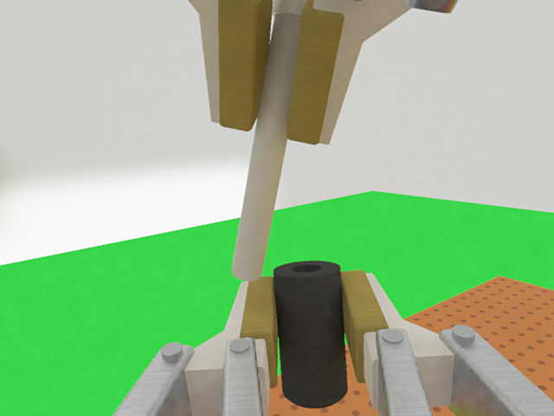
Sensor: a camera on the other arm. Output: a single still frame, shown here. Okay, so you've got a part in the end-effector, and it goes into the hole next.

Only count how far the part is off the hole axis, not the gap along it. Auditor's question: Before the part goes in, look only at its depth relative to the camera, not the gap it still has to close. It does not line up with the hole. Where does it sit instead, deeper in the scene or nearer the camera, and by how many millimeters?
Nearer the camera, 7.0 mm
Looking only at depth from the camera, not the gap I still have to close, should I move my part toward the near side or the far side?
Toward the far side.
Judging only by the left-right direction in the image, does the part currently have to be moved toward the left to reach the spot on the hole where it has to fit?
No
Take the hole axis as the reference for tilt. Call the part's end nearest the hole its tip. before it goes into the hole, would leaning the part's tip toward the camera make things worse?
no
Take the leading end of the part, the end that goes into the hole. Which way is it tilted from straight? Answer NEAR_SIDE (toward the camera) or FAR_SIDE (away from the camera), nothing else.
FAR_SIDE
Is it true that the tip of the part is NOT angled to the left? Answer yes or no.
no
